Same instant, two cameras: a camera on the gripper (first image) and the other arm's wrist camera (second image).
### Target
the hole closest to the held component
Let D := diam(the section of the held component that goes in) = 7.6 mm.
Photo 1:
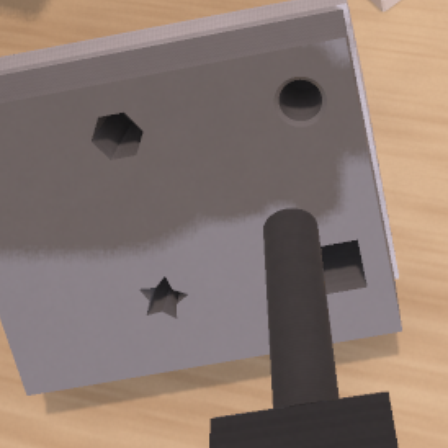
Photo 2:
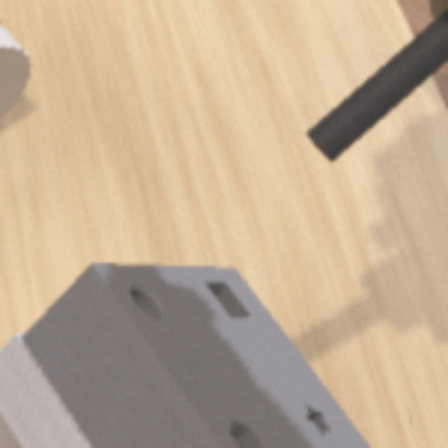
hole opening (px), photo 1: (300, 102)
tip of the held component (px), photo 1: (290, 229)
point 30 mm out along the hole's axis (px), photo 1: (296, 162)
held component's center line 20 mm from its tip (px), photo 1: (300, 340)
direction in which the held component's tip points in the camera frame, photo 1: [-0.09, -0.58, 0.81]
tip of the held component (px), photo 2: (318, 148)
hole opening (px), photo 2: (148, 302)
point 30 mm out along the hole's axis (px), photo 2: (250, 200)
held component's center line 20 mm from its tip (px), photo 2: (397, 79)
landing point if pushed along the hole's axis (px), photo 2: (160, 306)
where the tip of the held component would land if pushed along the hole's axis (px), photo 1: (298, 121)
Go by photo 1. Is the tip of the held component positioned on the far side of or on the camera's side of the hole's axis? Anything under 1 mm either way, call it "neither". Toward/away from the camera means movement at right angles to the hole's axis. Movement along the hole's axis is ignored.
far side
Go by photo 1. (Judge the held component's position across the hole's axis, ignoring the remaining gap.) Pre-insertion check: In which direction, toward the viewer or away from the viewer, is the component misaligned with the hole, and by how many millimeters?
Away from the viewer, 4 mm
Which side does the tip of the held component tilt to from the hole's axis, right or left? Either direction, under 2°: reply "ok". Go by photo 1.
left
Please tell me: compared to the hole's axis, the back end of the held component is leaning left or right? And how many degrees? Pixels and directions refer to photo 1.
6° right
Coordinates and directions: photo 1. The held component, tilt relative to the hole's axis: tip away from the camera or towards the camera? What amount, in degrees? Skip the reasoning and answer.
17° towards
